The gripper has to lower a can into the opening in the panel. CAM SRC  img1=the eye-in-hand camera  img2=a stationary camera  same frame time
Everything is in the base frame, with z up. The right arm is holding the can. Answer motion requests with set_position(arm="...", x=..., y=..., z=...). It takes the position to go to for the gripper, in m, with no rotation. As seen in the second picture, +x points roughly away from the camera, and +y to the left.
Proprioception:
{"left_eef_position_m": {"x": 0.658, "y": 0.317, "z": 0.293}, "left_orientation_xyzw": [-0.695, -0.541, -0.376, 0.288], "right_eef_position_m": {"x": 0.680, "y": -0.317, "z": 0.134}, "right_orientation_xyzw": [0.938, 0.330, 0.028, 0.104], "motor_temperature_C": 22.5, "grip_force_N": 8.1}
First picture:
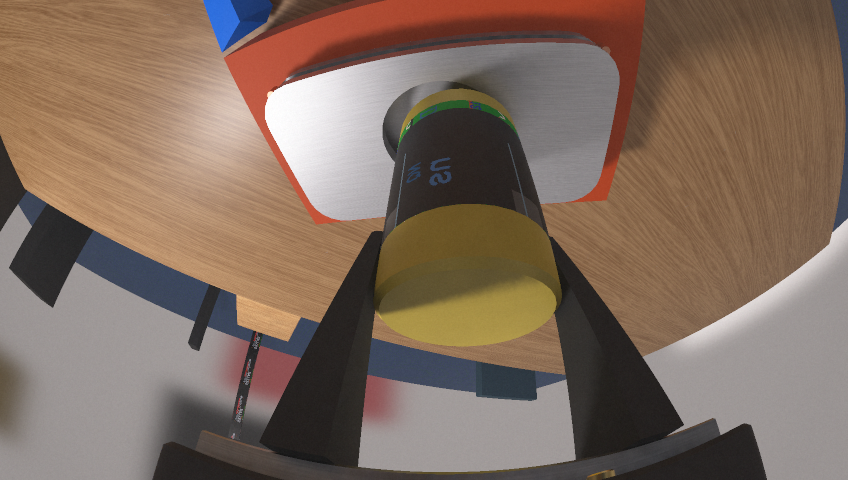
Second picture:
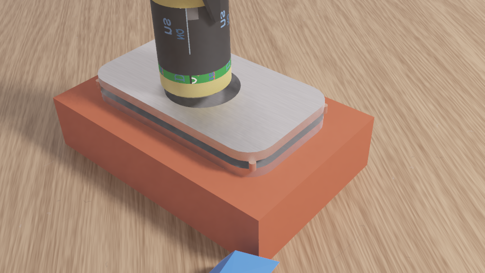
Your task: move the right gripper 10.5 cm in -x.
set_position(arm="right", x=0.575, y=-0.317, z=0.134)
